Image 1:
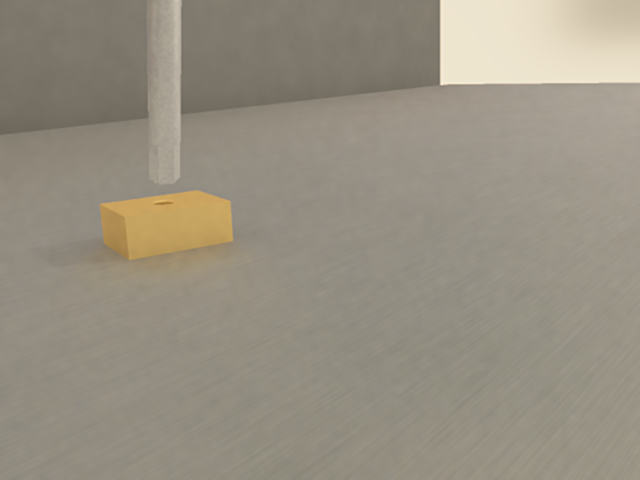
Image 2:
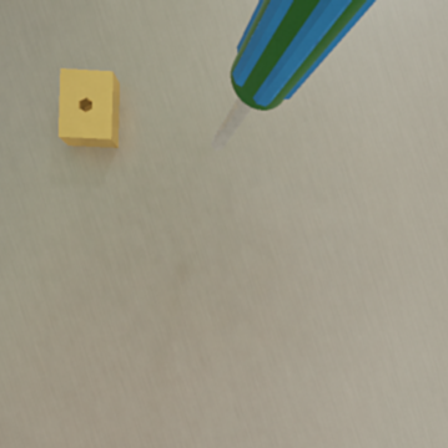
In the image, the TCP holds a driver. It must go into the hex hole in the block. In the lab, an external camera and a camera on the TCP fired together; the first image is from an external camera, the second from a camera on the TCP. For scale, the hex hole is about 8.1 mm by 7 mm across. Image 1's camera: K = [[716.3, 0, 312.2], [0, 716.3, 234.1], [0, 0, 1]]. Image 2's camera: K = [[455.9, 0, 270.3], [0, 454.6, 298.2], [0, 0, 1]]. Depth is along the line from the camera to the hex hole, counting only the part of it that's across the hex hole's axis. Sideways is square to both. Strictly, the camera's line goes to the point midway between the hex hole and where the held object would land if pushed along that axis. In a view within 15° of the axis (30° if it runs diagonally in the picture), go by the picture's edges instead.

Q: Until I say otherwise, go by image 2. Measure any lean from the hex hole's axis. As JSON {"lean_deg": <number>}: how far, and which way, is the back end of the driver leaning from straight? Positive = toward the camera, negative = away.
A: {"lean_deg": 7.7}

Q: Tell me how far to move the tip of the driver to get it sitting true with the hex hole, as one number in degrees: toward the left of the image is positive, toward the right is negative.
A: -12.7°

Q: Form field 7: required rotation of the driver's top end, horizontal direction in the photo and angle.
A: Left, 12.7°

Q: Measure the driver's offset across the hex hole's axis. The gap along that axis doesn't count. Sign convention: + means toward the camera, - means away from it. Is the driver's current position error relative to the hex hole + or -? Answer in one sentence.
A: The error is +.

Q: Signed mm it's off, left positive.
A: -53.2 mm

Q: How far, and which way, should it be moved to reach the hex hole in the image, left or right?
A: 53.2 mm left

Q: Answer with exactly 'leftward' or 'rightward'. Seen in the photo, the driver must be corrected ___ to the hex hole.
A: leftward

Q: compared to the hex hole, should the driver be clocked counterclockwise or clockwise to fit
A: counterclockwise

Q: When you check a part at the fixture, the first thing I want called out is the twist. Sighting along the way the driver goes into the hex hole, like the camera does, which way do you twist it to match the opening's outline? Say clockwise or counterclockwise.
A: counterclockwise

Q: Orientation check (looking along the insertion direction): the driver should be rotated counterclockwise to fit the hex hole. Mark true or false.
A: True
